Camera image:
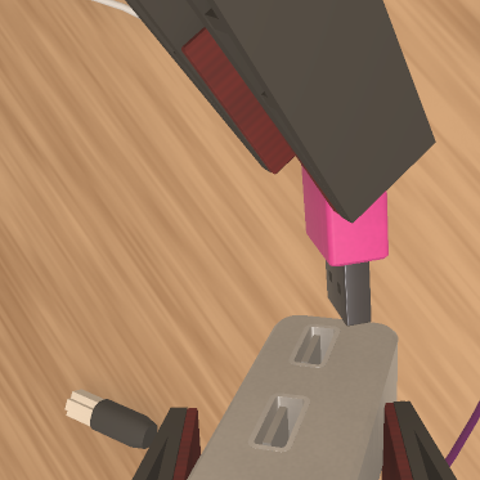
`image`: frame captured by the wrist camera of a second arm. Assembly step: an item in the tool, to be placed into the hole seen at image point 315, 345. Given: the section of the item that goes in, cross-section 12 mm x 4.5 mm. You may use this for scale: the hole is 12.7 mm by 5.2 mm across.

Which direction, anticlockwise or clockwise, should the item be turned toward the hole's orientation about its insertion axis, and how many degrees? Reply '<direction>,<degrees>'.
clockwise,29.2
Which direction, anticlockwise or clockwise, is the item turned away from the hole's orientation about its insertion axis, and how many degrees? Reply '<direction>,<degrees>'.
anticlockwise,29.2
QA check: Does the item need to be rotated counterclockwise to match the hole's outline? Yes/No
No
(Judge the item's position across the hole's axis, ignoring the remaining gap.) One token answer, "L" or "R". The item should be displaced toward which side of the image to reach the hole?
L
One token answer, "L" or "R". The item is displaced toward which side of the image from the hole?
R
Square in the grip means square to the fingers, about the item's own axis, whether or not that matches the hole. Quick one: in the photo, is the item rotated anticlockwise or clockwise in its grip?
It's rotated clockwise in its grip.
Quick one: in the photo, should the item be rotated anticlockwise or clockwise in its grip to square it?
It should be rotated anticlockwise in its grip.
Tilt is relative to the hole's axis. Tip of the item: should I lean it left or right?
Left.
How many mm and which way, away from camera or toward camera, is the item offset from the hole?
7.2 mm toward the camera.
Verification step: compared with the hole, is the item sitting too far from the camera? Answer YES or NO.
NO
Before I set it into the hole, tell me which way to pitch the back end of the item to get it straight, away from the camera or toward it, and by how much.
Toward the camera by 3.4°
